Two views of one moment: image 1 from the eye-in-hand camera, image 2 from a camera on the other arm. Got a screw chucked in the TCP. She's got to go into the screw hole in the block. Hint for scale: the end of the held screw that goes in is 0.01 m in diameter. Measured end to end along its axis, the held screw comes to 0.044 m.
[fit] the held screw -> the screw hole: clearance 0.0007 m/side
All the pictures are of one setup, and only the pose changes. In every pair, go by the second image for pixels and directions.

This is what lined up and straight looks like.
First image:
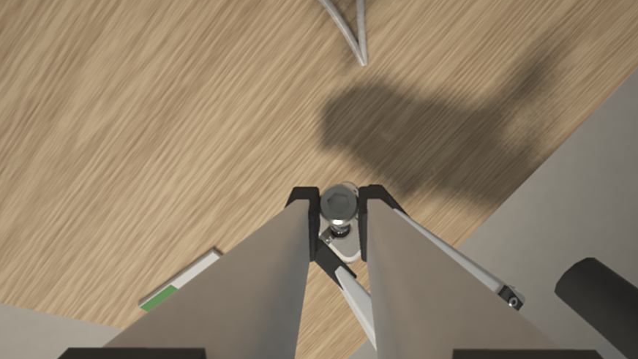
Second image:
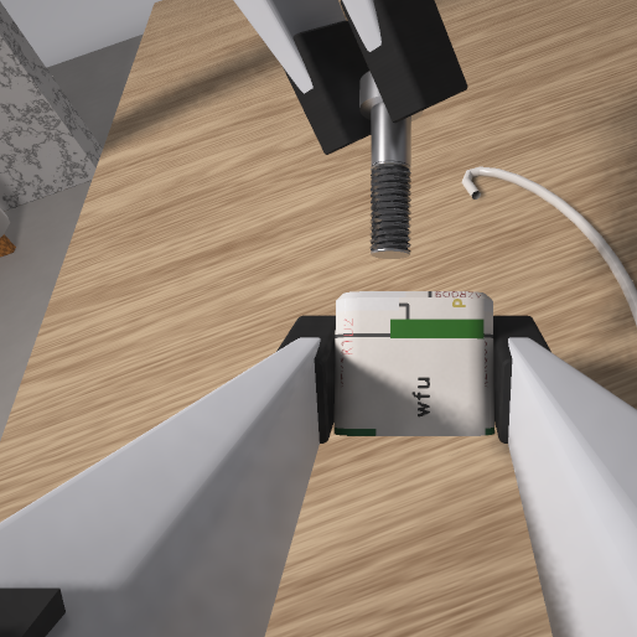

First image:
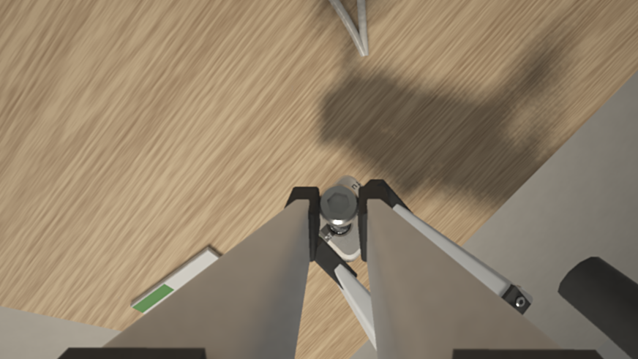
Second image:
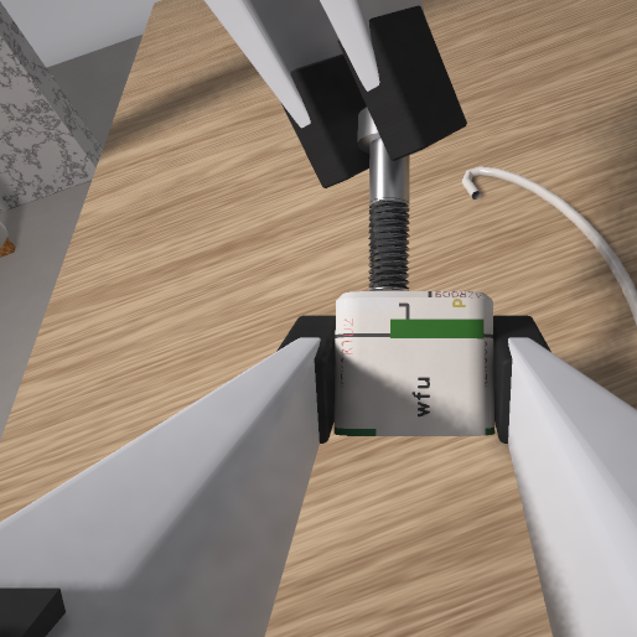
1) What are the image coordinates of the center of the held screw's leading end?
(388, 292)
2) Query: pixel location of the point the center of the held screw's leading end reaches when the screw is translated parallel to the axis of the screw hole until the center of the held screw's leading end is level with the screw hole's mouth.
(388, 301)

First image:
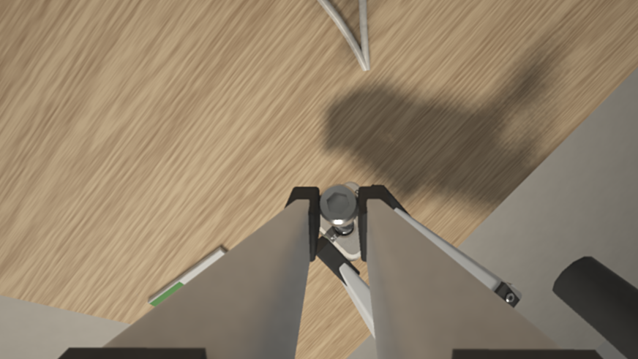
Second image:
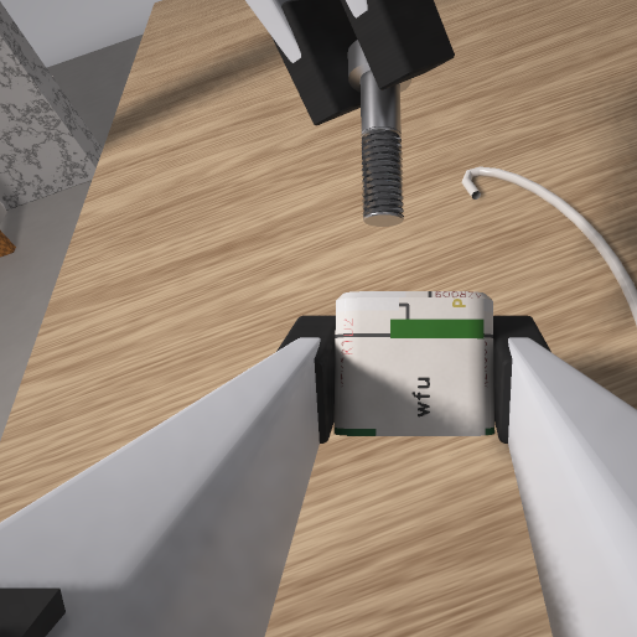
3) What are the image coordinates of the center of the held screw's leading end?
(383, 221)
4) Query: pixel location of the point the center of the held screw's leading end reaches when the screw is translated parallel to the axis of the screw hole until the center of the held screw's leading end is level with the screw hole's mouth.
(382, 300)
